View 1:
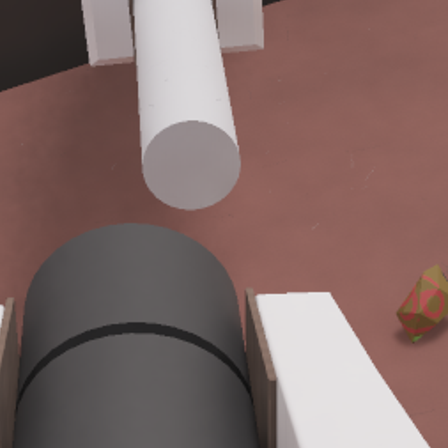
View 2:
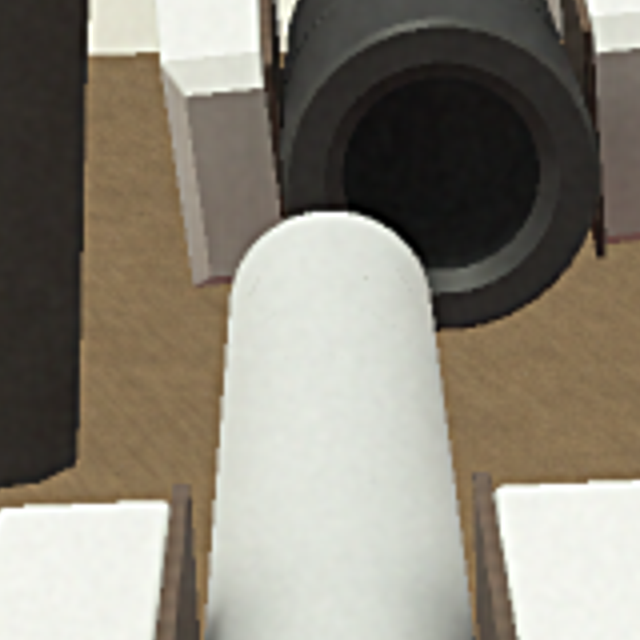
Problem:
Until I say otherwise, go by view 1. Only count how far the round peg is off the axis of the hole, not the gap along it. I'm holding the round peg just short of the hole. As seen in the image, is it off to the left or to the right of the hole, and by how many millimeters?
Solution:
To the right, 7 mm
